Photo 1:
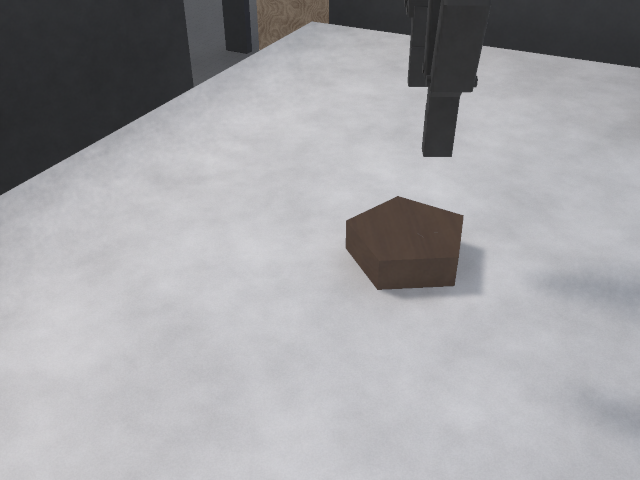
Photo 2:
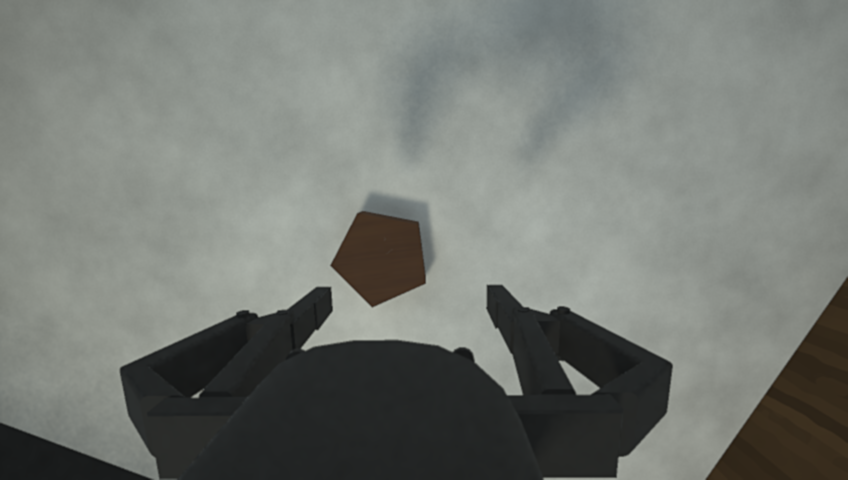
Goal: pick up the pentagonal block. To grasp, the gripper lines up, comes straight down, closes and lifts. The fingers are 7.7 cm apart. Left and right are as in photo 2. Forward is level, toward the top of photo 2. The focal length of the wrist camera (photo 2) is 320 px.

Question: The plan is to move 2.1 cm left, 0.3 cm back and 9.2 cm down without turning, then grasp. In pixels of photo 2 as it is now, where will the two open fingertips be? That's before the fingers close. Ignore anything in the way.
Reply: [340, 261] and [438, 260]

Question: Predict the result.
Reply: A finger hits the pentagonal block on the way in.
